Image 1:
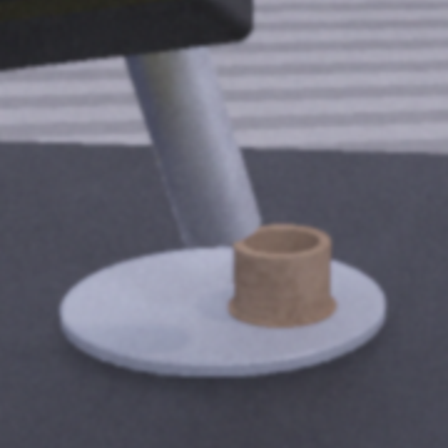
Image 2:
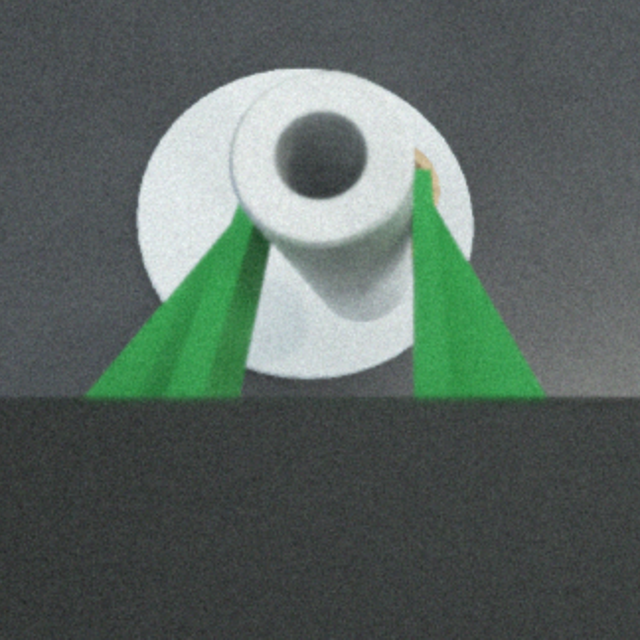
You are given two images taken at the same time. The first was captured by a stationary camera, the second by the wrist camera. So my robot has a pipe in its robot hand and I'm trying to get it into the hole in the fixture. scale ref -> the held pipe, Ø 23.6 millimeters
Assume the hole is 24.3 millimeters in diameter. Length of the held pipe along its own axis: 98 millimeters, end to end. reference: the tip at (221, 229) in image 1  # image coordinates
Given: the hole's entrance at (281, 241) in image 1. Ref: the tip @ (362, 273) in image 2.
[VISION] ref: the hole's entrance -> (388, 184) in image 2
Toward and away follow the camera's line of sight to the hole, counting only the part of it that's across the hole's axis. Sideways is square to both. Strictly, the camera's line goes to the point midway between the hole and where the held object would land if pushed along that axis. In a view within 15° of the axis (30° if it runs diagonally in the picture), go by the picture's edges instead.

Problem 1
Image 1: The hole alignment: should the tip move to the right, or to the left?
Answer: Right
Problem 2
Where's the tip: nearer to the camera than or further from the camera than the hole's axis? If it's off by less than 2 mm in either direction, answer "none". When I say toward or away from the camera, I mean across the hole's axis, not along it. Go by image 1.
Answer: Nearer
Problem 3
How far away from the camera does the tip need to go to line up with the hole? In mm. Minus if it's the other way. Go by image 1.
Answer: 28.0
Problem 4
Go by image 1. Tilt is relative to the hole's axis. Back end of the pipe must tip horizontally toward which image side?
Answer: Right
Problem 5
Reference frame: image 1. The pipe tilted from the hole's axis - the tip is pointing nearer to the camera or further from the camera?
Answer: Further
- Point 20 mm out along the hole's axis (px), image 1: (280, 181)
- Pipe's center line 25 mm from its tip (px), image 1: (198, 155)
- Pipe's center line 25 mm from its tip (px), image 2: (356, 255)
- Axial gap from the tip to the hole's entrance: 14.0 mm
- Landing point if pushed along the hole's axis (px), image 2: (354, 291)
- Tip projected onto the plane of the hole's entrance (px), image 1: (222, 273)
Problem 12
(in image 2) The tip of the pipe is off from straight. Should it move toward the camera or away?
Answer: toward
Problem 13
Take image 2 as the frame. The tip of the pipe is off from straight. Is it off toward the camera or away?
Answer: away
